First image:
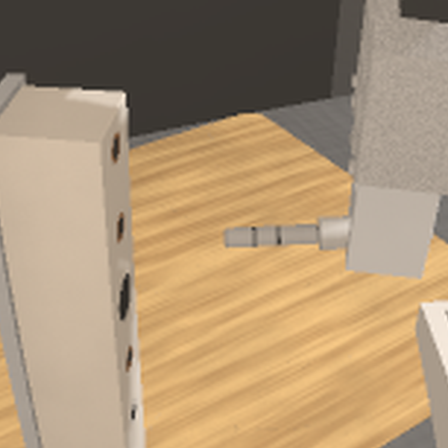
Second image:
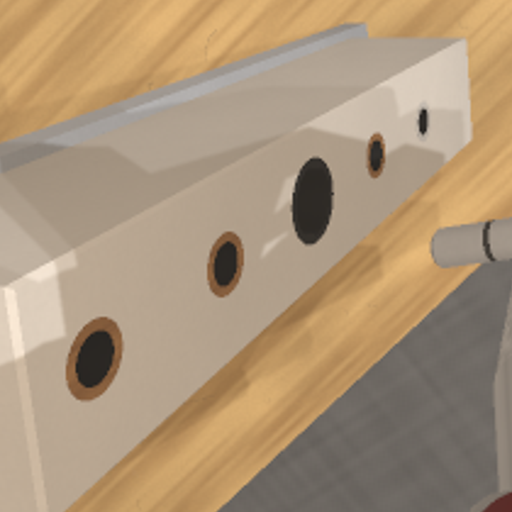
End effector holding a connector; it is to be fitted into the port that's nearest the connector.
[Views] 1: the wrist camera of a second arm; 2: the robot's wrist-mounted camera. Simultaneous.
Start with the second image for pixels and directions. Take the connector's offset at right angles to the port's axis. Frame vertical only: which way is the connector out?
Toward the top

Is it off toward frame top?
Yes

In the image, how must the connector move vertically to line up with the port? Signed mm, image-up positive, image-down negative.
-2.3 mm

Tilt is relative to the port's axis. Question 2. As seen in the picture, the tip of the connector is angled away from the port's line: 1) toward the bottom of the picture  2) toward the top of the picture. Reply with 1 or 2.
1

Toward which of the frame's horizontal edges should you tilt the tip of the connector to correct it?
Toward the top edge

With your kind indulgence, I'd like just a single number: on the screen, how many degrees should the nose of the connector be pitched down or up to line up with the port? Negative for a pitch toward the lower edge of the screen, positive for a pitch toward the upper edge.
+8°

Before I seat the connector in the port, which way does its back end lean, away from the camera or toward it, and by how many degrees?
Toward the camera, by 7 degrees.

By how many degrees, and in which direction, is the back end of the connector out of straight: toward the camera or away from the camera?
7°, toward the camera

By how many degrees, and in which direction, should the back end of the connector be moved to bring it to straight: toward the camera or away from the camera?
7°, away from the camera
